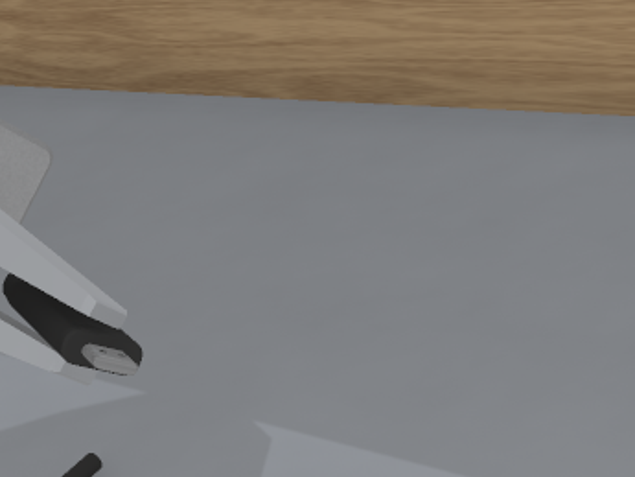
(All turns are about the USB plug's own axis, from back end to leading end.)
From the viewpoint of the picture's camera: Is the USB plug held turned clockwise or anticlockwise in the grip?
anticlockwise

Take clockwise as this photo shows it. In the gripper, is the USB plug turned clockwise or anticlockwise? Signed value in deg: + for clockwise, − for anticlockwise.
-12

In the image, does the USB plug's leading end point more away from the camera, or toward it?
toward
